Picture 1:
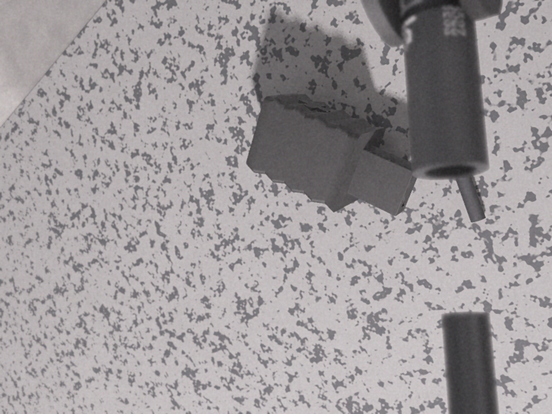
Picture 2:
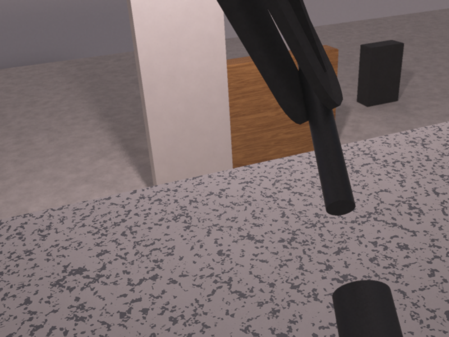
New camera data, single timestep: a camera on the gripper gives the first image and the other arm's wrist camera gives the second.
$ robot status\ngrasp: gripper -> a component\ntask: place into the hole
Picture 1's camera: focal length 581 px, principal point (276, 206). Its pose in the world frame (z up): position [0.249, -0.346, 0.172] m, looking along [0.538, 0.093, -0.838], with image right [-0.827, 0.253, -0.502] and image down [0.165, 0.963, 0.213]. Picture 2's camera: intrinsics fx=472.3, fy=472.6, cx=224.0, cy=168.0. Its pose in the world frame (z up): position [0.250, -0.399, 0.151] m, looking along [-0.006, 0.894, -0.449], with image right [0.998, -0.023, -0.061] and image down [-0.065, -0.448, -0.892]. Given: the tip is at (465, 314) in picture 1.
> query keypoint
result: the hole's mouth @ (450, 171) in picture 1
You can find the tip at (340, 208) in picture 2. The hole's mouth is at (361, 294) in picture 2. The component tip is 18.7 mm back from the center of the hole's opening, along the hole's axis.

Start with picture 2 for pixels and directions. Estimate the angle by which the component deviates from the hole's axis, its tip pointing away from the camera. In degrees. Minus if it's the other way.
7
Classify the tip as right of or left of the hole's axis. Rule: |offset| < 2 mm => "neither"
neither
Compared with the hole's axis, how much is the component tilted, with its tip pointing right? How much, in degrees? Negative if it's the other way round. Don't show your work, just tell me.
0
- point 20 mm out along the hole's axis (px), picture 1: (463, 325)
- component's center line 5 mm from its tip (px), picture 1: (468, 355)
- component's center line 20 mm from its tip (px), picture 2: (323, 131)
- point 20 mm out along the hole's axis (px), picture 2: (341, 202)
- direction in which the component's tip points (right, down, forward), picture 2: [0.04, 0.80, -0.60]
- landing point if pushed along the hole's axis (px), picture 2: (359, 294)
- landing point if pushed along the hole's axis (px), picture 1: (453, 171)
